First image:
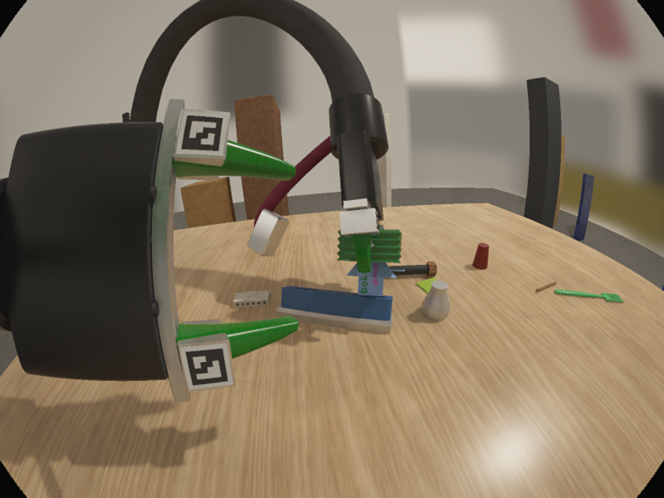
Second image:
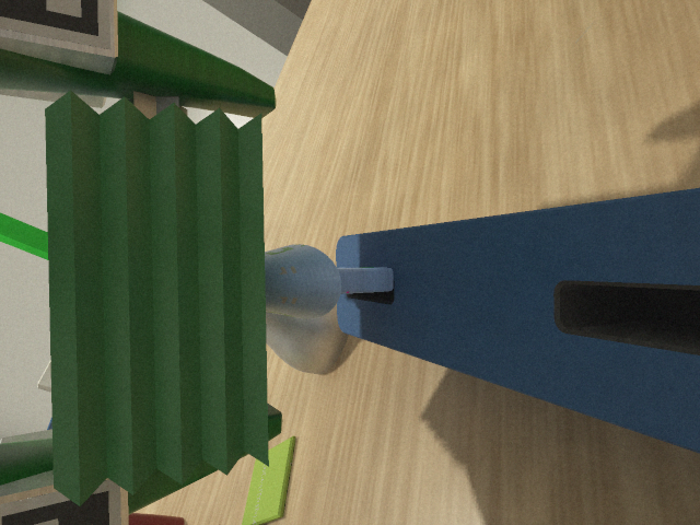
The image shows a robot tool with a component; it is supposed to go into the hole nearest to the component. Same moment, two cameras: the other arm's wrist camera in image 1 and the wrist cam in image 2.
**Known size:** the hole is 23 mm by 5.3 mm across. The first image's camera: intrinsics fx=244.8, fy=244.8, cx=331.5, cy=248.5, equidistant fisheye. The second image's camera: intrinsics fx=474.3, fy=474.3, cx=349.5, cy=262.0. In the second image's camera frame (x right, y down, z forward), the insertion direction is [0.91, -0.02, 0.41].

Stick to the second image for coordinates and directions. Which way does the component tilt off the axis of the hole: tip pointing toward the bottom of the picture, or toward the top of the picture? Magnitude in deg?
0 degrees
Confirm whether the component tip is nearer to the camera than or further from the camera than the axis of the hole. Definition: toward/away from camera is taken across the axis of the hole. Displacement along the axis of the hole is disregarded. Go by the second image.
nearer
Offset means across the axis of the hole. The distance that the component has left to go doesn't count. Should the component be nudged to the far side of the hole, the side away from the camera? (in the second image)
Yes
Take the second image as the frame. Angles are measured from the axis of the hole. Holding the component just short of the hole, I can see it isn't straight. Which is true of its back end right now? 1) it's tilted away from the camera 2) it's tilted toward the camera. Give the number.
2
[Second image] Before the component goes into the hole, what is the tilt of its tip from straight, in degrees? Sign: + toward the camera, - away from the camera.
-2°
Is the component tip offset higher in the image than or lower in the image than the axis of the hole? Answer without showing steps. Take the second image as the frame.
higher
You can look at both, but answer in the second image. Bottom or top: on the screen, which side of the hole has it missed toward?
top
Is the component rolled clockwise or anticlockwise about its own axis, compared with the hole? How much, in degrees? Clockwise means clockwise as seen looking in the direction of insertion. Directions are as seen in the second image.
0 degrees
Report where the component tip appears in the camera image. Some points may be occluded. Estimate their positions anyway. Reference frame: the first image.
(370, 295)
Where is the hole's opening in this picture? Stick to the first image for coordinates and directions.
(372, 296)
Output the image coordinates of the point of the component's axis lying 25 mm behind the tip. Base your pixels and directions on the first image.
(371, 267)
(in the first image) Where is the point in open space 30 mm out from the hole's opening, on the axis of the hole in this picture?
(374, 262)
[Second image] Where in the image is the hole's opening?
(367, 286)
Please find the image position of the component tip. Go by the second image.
(367, 278)
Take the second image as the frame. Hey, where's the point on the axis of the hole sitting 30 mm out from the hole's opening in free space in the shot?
(228, 293)
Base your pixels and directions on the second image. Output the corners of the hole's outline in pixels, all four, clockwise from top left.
(346, 273), (392, 275), (393, 302), (346, 295)
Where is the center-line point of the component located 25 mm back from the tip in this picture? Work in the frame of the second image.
(252, 282)
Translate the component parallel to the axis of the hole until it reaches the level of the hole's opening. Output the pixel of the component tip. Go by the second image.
(370, 277)
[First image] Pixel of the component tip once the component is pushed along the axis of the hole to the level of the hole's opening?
(370, 296)
